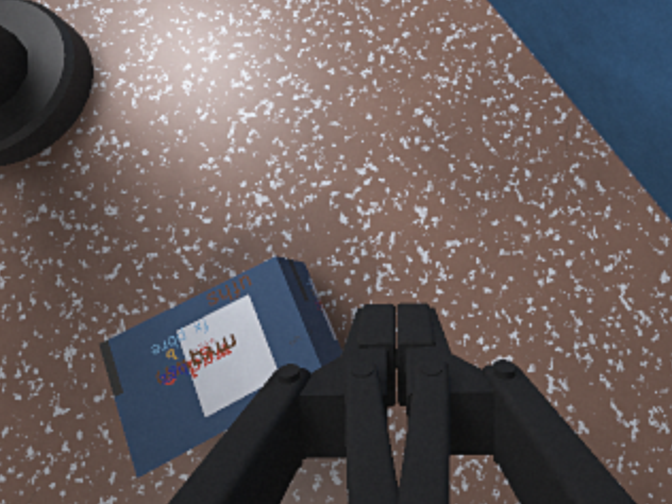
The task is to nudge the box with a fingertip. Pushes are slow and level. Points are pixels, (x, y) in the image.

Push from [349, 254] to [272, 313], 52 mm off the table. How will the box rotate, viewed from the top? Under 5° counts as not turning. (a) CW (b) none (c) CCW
b

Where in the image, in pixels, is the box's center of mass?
[237, 348]

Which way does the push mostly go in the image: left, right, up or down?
left
